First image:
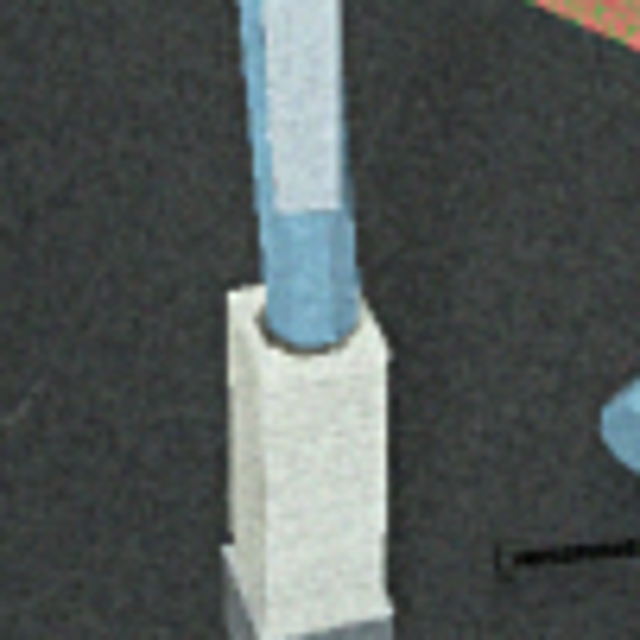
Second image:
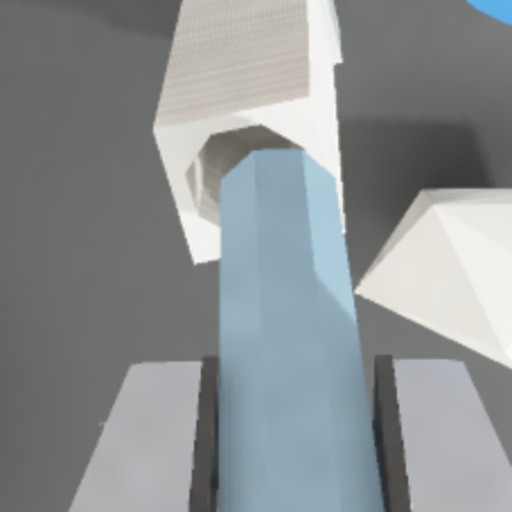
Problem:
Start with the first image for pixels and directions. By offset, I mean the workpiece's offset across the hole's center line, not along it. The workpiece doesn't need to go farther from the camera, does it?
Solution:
Yes, it does.
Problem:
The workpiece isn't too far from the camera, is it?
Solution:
No, it isn't.
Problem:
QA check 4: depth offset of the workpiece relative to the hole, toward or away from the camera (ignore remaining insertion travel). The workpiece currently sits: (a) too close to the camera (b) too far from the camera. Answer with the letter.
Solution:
a
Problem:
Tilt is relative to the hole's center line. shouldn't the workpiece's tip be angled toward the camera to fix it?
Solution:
yes
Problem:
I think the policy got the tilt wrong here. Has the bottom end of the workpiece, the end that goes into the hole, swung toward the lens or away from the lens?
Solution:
away
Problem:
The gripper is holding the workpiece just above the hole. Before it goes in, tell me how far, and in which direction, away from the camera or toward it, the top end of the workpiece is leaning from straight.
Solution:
3 degrees, toward the camera
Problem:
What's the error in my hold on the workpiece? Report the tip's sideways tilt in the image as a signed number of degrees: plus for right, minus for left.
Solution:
3°
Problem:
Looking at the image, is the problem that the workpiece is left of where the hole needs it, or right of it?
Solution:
It's right of it.
